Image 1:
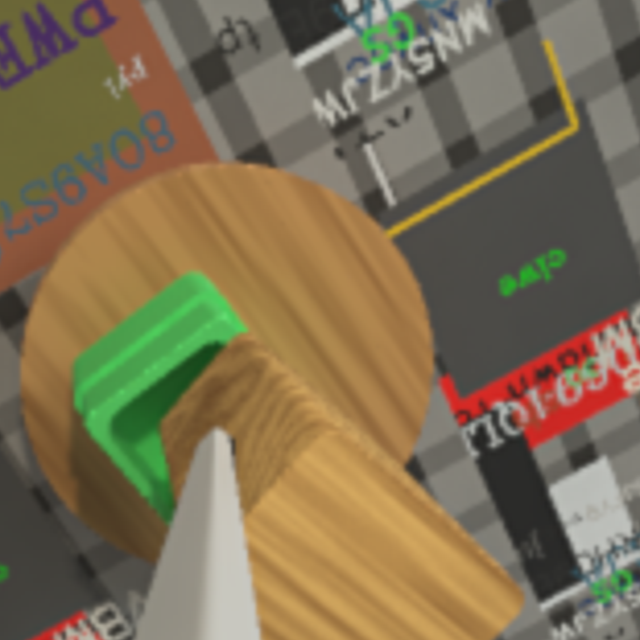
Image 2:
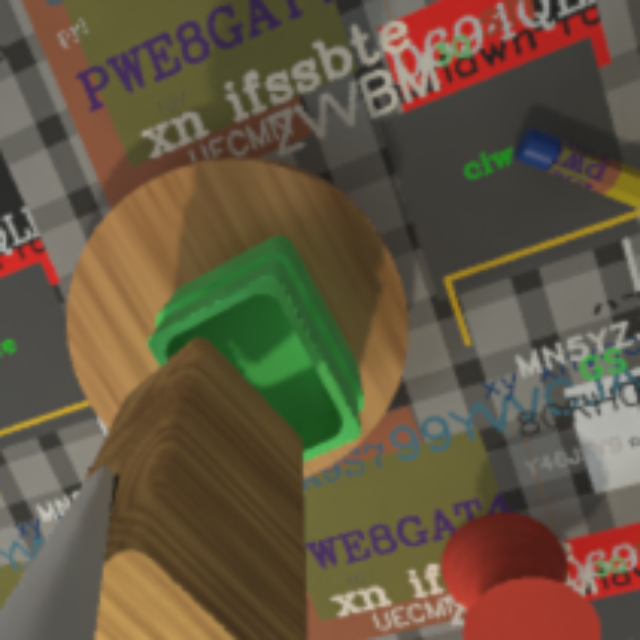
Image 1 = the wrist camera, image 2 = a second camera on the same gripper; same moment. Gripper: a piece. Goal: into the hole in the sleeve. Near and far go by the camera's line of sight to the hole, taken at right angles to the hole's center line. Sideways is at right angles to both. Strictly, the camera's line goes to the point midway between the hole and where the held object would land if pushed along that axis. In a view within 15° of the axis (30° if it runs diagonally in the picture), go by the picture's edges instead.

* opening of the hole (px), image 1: (219, 453)
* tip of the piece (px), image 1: (267, 437)
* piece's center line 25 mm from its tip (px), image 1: (287, 470)
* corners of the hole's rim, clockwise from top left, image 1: (98, 424), (221, 331), (332, 480), (216, 564)
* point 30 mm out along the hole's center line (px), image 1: (241, 501)
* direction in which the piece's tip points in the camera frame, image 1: [-0.11, -0.35, 0.93]
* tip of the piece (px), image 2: (212, 423)
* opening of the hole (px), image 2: (253, 387)
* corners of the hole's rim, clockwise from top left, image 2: (158, 344), (269, 286), (350, 431), (239, 480)
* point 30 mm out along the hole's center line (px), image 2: (243, 434)
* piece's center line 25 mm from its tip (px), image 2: (201, 474)
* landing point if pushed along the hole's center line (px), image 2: (218, 406)
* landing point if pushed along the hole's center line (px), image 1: (257, 422)

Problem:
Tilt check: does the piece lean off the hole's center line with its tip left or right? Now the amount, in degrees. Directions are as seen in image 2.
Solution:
3° left

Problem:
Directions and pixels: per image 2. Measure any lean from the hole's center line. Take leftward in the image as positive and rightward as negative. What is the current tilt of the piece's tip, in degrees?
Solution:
3°

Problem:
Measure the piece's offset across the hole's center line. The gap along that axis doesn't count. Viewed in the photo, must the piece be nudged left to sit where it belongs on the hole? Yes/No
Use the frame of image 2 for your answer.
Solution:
No

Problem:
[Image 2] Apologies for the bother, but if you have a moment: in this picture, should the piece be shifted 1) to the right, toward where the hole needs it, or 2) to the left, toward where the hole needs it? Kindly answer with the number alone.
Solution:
1

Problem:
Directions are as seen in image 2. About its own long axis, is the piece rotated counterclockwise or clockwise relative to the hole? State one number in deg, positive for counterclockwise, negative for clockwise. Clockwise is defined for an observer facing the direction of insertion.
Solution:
12

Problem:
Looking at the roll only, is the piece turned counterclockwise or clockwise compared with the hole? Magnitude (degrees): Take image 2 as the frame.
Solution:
12° counterclockwise

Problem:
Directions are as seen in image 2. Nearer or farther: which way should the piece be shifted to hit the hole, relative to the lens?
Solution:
Nearer

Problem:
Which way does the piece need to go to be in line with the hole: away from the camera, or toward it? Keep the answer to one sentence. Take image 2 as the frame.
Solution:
It needs to go toward the camera.

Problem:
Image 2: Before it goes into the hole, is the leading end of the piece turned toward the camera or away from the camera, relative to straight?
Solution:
toward

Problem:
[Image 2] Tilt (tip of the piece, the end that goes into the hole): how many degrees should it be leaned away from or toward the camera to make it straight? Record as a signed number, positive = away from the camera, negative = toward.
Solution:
3°

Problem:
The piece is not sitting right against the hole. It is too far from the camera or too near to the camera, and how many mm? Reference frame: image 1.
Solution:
Too near to the camera, by 2.0 mm.

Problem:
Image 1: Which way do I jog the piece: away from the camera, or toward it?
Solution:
away
